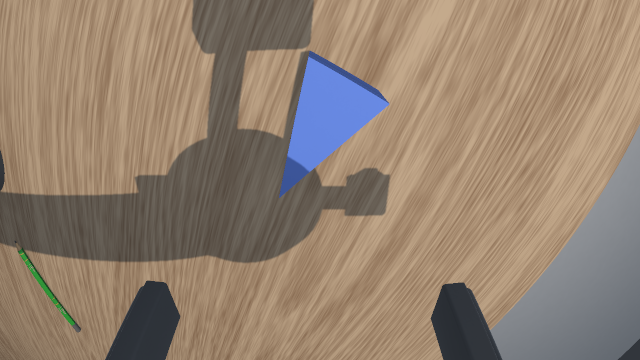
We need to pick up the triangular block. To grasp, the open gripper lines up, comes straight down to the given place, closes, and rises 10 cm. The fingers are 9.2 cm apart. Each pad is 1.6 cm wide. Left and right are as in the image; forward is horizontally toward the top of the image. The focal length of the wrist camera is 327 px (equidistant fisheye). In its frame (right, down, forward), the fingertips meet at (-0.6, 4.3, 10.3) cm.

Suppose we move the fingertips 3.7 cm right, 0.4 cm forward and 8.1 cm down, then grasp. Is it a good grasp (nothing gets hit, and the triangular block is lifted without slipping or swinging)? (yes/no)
no

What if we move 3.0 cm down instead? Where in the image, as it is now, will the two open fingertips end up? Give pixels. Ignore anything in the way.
(196, 247) and (416, 248)

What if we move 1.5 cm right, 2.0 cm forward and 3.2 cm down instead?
(224, 204) and (457, 203)
